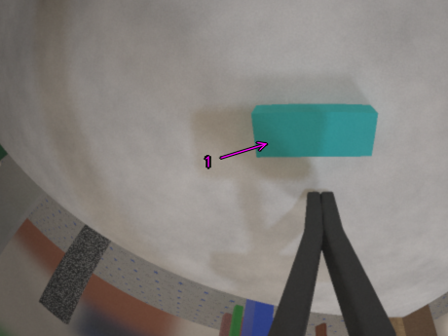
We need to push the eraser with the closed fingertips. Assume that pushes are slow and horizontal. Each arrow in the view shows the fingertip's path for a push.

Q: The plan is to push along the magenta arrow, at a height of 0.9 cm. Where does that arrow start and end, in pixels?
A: From [220, 157] to [265, 144]

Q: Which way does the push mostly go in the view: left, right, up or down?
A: right

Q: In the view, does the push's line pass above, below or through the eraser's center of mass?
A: Through it

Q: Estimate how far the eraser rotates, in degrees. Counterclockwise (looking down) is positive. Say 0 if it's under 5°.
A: 0
